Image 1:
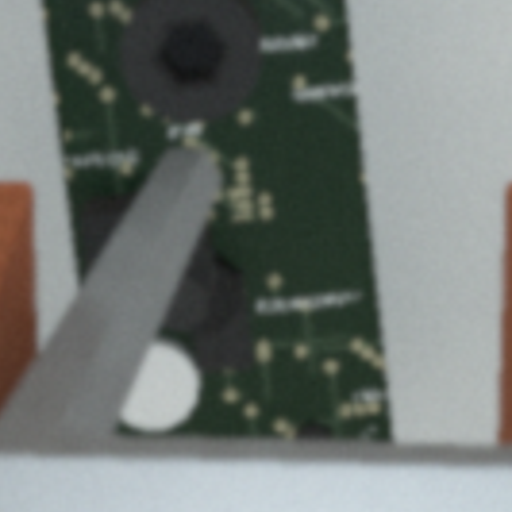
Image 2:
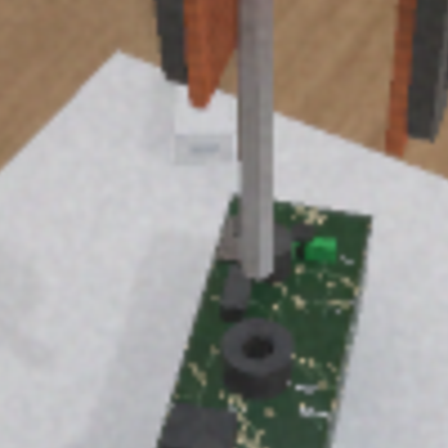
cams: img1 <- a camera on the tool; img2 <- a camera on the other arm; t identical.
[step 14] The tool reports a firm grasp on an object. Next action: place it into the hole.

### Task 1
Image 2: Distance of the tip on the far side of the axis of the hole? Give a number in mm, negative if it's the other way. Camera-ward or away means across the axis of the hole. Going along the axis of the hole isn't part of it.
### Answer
-4.3

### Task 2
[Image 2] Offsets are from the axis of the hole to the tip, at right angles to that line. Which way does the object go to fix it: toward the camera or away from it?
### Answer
Away from the camera, 4.3 mm.

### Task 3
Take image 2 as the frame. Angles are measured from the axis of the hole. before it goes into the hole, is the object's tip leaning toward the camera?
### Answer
yes

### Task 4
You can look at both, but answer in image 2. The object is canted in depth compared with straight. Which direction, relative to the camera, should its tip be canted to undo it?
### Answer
Away from the camera

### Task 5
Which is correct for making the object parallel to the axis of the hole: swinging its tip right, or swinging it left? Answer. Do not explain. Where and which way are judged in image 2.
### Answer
left

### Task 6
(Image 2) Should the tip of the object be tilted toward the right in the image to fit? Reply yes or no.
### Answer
no

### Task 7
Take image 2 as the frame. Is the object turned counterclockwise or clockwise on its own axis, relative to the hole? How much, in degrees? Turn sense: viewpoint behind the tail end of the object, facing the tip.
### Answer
clockwise, 6 deg
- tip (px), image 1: (187, 178)
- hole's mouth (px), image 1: (190, 54)
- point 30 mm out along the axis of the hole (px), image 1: (174, 145)
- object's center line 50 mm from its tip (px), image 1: (70, 399)
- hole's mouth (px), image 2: (257, 345)
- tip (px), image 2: (257, 270)
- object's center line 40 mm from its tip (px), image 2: (254, 46)
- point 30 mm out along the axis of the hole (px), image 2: (264, 215)
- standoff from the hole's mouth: 22.7 mm
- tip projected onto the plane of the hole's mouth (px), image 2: (253, 366)
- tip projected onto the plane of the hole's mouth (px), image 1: (197, 105)

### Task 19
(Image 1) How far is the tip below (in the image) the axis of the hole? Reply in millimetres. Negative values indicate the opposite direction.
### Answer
4.3

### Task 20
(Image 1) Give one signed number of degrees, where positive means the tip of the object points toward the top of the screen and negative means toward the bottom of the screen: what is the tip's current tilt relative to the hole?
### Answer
-4

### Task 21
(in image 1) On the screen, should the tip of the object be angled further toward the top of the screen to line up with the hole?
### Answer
Yes
